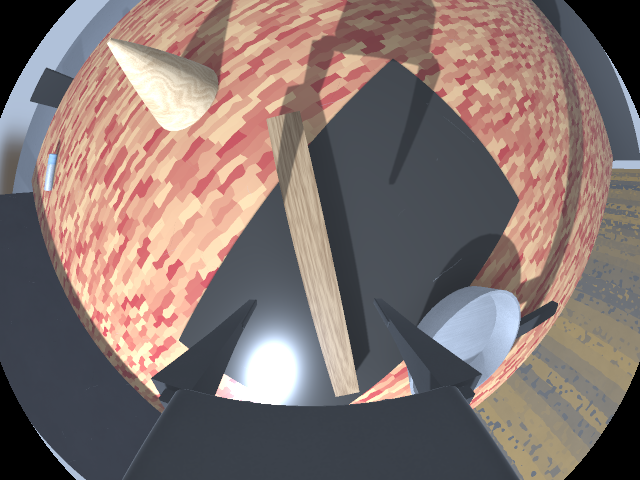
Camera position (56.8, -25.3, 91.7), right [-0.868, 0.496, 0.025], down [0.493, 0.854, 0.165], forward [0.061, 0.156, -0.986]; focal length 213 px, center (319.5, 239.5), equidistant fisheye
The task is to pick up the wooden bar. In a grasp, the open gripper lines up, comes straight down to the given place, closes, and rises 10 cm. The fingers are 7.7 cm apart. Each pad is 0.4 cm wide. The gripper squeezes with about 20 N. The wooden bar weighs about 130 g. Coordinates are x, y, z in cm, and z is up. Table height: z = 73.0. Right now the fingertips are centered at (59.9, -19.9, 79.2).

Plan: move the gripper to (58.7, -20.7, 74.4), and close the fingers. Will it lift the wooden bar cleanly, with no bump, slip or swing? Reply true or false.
true

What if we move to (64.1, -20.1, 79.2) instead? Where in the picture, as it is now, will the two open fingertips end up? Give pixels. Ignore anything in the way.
(212, 321) and (317, 327)

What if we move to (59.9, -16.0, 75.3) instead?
(293, 318) and (380, 315)

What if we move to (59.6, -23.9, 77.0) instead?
(239, 242) and (345, 241)

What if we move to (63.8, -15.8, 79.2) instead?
(249, 362) and (349, 363)

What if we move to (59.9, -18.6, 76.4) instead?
(274, 299) and (371, 297)

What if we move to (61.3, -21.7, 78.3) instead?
(230, 283) and (340, 285)

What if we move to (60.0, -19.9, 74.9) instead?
(268, 280) and (359, 279)

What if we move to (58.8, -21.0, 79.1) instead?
(262, 280) and (381, 279)
